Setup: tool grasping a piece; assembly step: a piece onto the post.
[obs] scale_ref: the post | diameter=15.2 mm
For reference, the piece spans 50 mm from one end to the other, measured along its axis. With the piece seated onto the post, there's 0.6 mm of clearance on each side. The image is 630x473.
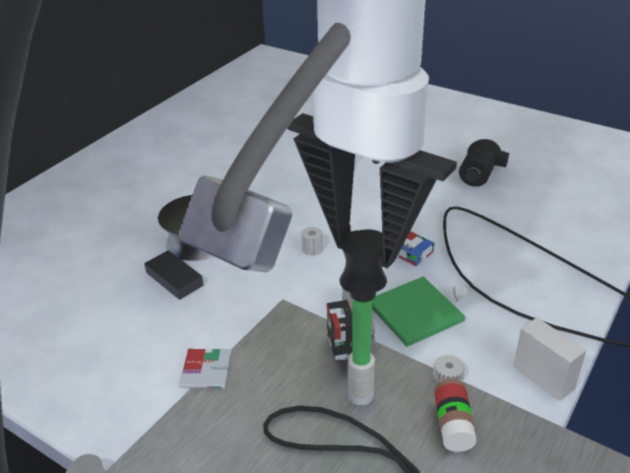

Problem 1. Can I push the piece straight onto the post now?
Yes. It's lined up and straight, so guide it straight on.
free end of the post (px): x=362, y=303
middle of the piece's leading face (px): x=362, y=293
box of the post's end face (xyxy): [352, 296, 372, 310]
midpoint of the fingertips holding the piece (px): x=365, y=254
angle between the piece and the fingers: 0 degrees
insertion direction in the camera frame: [0.03, 0.79, 0.61]
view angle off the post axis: 47 degrees
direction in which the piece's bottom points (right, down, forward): [0.03, 0.79, 0.61]
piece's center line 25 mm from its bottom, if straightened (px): x=363, y=268
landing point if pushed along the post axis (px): x=362, y=303
